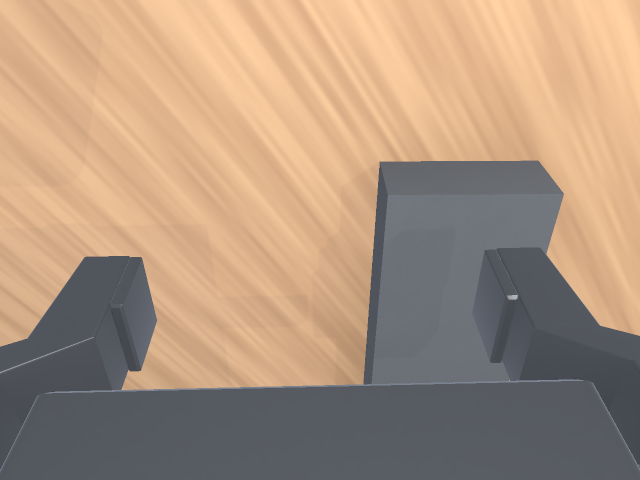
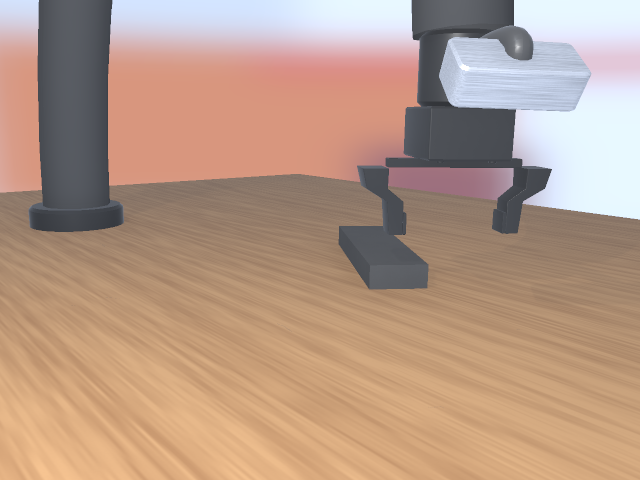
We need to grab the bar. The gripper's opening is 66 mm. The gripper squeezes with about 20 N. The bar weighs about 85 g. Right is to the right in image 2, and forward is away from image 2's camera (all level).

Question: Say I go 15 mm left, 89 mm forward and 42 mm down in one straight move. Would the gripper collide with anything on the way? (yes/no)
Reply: yes
